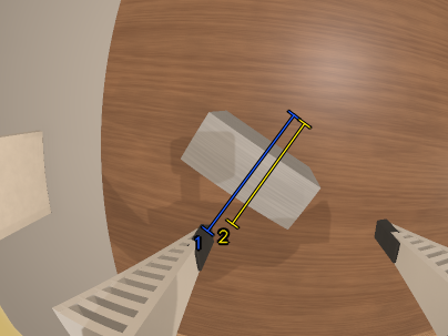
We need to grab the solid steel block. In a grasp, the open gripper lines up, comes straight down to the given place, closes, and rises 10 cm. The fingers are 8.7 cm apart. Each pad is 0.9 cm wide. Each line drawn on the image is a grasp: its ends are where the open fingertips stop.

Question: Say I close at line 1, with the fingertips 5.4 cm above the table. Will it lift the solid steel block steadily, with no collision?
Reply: No
